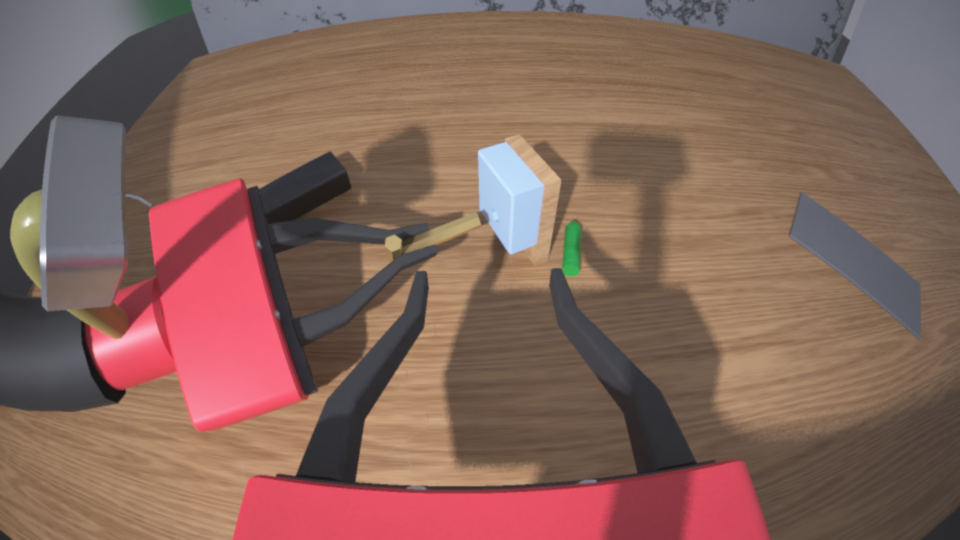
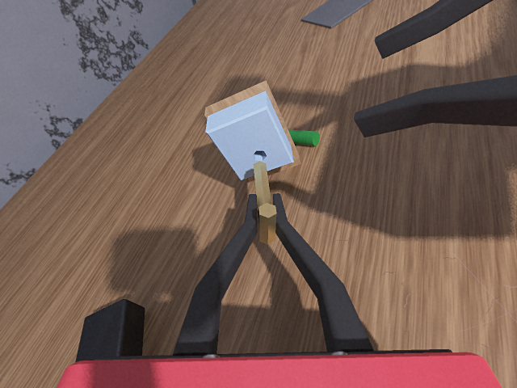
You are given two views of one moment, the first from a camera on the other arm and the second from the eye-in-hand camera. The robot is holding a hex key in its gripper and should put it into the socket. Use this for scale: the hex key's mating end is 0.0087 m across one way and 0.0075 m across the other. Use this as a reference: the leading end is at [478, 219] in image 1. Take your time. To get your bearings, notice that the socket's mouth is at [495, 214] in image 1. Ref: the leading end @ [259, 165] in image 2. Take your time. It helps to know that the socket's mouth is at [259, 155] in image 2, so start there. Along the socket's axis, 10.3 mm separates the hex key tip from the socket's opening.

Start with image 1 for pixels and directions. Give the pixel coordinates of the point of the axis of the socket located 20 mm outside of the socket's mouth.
[461, 226]
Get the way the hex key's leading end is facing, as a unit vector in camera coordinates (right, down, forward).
[0.89, -0.38, 0.26]
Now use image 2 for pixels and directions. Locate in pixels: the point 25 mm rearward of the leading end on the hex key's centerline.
[263, 196]
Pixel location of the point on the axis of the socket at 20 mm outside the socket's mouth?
[261, 178]
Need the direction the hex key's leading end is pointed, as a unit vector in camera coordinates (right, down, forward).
[-0.07, -0.73, 0.67]
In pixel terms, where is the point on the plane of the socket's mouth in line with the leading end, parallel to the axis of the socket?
[258, 154]
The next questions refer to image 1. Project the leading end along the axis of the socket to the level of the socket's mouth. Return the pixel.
[495, 213]
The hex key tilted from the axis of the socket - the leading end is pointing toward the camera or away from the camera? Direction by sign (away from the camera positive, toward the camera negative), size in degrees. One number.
1
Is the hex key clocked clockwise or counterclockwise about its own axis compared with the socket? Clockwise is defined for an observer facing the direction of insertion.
clockwise
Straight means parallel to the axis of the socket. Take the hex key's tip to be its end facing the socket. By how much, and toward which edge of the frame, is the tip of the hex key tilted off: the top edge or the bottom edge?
2° toward the top edge
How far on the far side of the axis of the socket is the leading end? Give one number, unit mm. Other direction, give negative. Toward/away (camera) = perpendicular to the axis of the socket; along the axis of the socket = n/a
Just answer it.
-0.7
